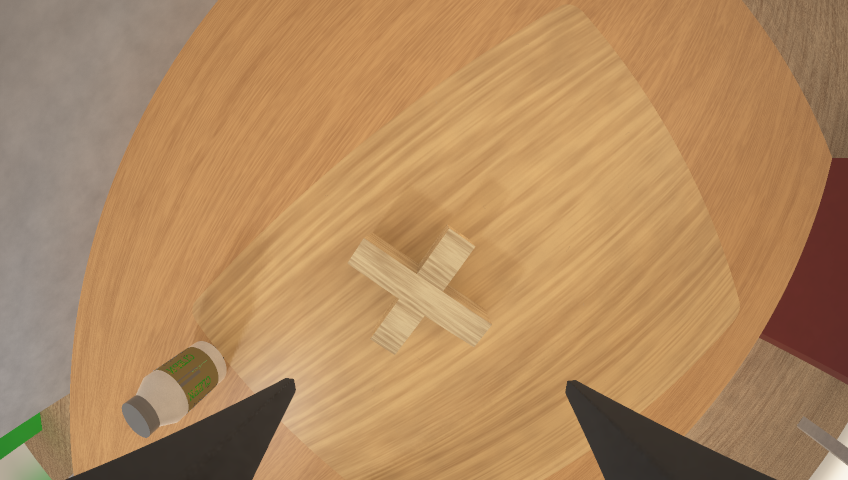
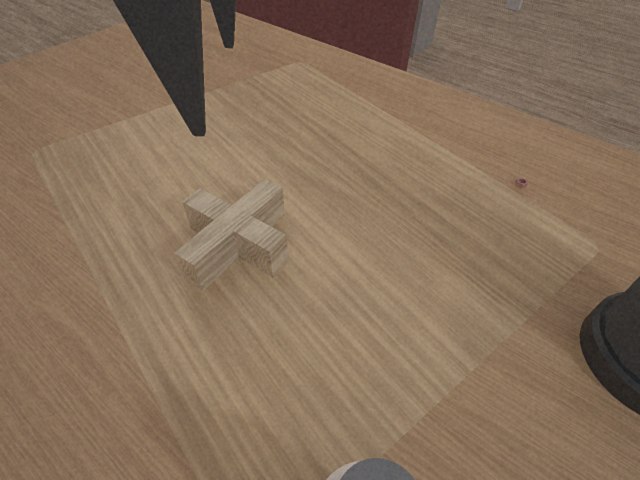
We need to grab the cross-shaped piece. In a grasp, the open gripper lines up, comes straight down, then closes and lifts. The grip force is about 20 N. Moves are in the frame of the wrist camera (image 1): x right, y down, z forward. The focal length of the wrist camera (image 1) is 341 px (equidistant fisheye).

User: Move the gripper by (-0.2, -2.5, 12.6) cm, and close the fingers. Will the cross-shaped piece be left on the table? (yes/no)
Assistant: no

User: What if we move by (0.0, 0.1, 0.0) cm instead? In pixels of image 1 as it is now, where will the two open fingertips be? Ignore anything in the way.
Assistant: (295, 386) and (565, 388)

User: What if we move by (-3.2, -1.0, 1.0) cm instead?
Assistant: (231, 344) and (478, 359)

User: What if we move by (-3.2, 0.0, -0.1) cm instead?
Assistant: (223, 375) and (482, 394)

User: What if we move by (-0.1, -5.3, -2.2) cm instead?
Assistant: (256, 242) and (605, 244)
